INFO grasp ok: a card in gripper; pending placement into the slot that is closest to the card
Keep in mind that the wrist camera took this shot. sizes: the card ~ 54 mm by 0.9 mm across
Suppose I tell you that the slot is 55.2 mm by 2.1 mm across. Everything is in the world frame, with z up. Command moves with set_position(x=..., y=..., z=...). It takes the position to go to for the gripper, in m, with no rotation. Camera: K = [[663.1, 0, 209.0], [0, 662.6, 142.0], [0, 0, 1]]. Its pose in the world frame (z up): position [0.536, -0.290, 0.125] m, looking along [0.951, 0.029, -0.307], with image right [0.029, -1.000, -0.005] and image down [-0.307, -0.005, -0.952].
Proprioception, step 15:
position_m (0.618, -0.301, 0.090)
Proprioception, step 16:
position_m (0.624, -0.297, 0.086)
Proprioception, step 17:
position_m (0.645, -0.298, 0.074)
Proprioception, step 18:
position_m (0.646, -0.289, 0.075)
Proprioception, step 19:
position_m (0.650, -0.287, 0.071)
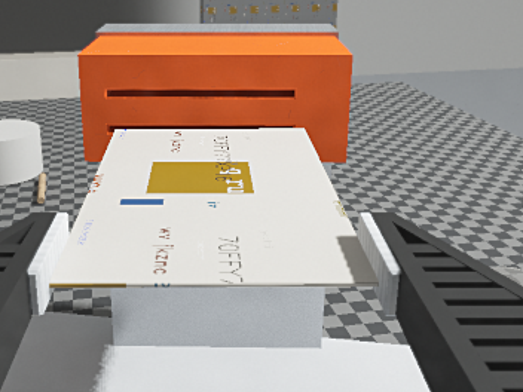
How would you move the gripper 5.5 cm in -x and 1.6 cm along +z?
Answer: set_position(x=0.595, y=-0.287, z=0.087)
